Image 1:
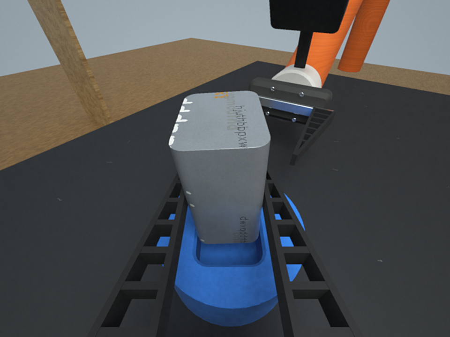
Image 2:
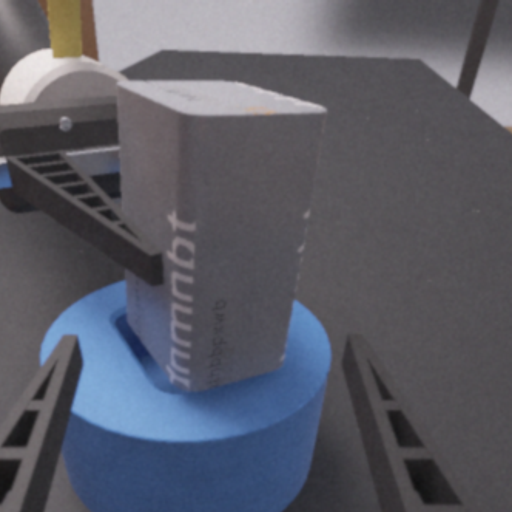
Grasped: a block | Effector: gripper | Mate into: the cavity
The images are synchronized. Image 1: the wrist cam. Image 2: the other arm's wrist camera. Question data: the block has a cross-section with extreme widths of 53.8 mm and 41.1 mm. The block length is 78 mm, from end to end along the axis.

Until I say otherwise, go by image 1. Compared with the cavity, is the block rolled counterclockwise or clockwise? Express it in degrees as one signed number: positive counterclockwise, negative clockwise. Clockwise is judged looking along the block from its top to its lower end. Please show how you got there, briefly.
Across its lower end, its midline runs from x=200, y=209 to x=255, y=208
Matched to the cavity, that would run from x=200, y=209 to x=255, y=208
So it's rolled about 0°
Final answer: 0
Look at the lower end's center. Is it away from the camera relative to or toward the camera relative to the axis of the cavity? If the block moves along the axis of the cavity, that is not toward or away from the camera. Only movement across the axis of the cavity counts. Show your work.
Image 1: lower end at x=227, y=208, cavity at x=228, y=223
Image 2: lower end at x=201, y=339, cavity at x=188, y=334
Let g be the gap along the axis, d the offset away from image 1's camera, and s the offset to the right in image 1
s ≈ -0.9 mm
In image 1 it looks 10.3 mm out along the axis: 0.53 g + 0.85 d = 10.3
In image 2 it looks -1.6 mm out along the axis: 0.83 g - 0.51 d - 0.22 s = -1.6
Solving: g = 3.8 mm, d = 9.7 mm
Final answer: away
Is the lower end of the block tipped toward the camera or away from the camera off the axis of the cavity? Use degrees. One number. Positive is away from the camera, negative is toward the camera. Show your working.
Lower end at x=227, y=208
50 mm back along its center line: x=223, y=158
If it were straight, that would be at x=228, y=157
The difference has a component of 0.9 px toward the camera
At about 1.1 px/mm, that's 0.9 / 1.1 = 0.8 mm
Its top leans asin(0.8 / 50) = 1° that way, so its lower end points away from the camera
Final answer: 1
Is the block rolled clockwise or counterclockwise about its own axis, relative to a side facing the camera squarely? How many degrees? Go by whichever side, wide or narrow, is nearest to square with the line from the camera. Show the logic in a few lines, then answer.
Across its lower end, its midline runs from x=200, y=209 to x=255, y=208
Square to the camera, that would run from x=200, y=211 to x=255, y=206
So it's rolled about 3° clockwise
Final answer: clockwise, 3°
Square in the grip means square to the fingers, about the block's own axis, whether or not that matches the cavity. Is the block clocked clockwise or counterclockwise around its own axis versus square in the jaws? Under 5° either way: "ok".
ok
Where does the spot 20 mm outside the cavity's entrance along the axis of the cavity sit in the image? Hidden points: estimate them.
x=229, y=206
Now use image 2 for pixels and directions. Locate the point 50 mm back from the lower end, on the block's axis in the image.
x=209, y=198
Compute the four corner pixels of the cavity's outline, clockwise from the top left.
x=108, y=312, x=206, y=288, x=279, y=359, x=165, y=396
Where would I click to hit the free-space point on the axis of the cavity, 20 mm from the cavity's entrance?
x=188, y=287
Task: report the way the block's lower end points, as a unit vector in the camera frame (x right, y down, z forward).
[-0.06, 0.81, 0.58]
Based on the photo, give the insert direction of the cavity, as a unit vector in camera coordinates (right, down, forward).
[-0.01, 0.79, 0.62]
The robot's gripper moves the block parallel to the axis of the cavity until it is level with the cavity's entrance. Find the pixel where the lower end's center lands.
x=201, y=347
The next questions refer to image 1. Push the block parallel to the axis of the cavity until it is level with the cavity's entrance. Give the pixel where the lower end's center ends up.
x=227, y=211
